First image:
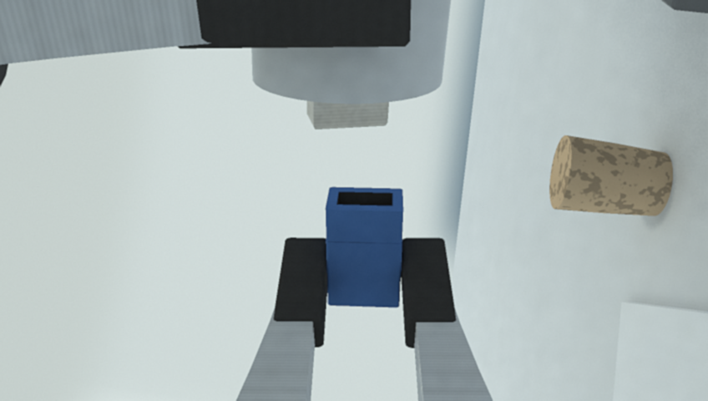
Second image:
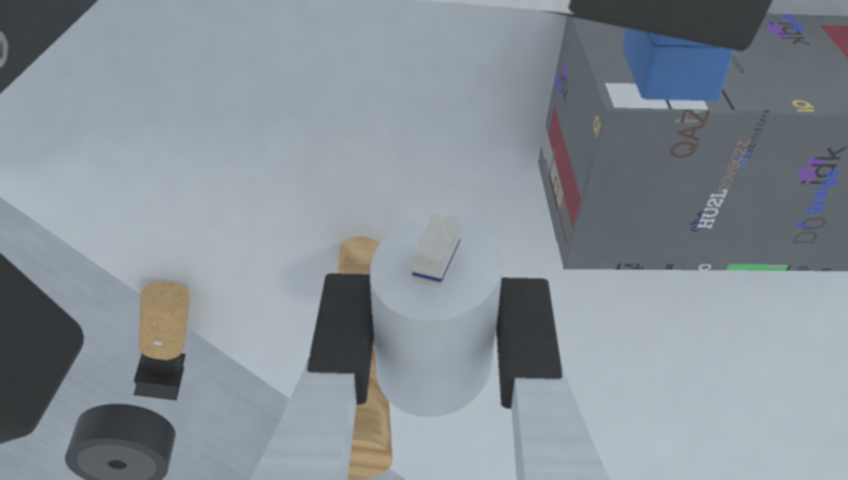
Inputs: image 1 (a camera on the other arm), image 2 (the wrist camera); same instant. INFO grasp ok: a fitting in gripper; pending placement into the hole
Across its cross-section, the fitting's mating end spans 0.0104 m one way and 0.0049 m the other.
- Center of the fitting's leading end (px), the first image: (346, 121)
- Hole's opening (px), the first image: (365, 198)
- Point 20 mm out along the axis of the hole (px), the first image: (365, 105)
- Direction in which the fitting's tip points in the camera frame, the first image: [-0.04, 0.88, 0.47]
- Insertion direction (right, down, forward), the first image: [0.00, 0.88, 0.47]
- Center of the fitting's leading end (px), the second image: (437, 235)
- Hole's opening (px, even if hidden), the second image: (667, 72)
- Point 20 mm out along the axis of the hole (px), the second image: (639, 190)
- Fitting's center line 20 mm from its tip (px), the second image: (435, 318)
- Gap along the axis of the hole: 28.5 mm
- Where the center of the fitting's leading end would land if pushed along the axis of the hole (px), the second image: (440, 73)
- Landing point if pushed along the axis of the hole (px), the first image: (347, 288)
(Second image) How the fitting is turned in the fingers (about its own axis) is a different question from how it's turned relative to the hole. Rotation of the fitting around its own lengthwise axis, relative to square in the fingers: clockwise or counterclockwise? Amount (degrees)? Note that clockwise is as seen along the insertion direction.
Counterclockwise, 17°
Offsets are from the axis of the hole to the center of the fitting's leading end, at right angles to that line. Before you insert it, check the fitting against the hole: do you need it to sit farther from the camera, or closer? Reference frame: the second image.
Farther
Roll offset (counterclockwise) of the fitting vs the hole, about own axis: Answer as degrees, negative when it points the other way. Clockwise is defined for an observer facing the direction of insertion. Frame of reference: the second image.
17
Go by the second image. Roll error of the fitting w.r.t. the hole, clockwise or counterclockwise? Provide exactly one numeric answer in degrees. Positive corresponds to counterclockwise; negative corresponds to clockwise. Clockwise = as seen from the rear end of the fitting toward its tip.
17
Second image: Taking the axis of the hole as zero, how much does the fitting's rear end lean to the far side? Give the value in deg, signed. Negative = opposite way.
2
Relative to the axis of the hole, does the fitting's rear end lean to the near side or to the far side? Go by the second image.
Far side
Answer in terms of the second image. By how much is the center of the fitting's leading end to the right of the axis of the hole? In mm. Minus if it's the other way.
-30.5
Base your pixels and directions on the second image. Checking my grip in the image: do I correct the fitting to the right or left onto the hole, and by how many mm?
Right, 30.5 mm
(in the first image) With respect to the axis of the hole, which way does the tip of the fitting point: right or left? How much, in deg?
Left, 2°
